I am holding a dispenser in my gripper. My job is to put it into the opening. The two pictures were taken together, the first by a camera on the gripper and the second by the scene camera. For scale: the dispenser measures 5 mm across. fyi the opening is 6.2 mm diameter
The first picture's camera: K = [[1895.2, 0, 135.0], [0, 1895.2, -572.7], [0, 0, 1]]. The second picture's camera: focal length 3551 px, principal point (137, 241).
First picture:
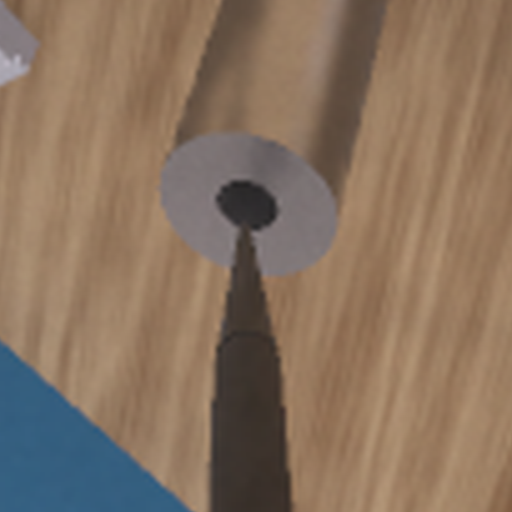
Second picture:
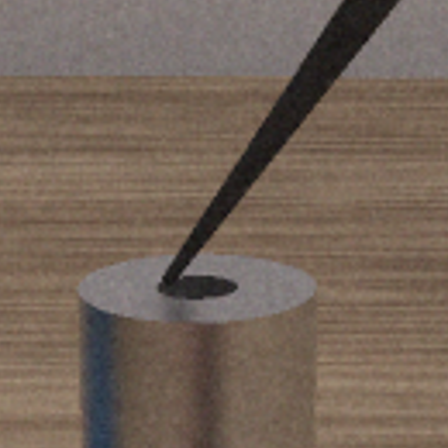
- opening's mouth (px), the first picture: (247, 205)
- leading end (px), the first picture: (244, 225)
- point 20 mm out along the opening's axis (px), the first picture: (200, 369)
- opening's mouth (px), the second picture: (196, 287)
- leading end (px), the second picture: (166, 282)
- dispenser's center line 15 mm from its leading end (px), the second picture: (277, 128)
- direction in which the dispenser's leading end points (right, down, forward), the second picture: [-0.54, 0.76, 0.36]
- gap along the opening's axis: 0.4 mm
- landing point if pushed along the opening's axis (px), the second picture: (166, 287)
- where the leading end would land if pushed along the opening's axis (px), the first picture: (245, 222)
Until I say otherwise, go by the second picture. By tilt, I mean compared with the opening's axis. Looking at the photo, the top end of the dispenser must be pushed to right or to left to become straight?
left
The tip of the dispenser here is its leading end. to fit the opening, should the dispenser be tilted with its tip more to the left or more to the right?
right
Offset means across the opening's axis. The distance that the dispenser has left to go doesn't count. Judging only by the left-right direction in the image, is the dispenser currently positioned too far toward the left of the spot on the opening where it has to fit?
Yes
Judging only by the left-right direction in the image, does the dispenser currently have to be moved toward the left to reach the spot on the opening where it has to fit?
No
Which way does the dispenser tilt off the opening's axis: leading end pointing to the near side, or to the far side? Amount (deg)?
9 degrees to the far side
